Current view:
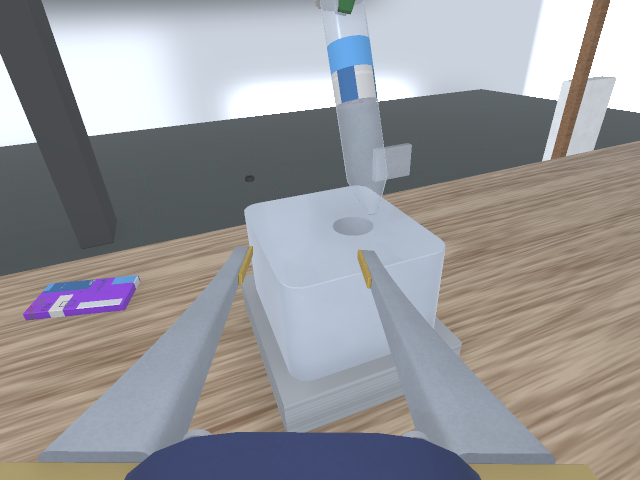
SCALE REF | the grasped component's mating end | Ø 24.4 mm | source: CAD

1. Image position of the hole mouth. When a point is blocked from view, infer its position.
(353, 225)
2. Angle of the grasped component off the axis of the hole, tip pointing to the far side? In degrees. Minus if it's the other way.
-19.9
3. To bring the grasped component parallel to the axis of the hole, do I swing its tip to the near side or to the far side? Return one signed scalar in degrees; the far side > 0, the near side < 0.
+19.9
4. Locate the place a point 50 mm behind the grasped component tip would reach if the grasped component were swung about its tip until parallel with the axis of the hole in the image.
(374, 130)
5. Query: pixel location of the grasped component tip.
(372, 214)
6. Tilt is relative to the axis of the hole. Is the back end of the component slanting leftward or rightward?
It slants leftward.
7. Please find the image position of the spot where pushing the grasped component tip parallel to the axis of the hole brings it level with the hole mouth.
(371, 228)
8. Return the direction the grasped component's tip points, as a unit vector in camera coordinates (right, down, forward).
[0.16, 0.98, 0.15]
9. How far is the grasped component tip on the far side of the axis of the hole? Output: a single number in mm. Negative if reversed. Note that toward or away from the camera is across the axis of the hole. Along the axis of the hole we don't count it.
-4
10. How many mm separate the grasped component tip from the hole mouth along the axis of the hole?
10 mm
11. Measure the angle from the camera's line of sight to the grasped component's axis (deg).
84.2 degrees
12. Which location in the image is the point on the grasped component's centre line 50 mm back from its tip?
(360, 130)
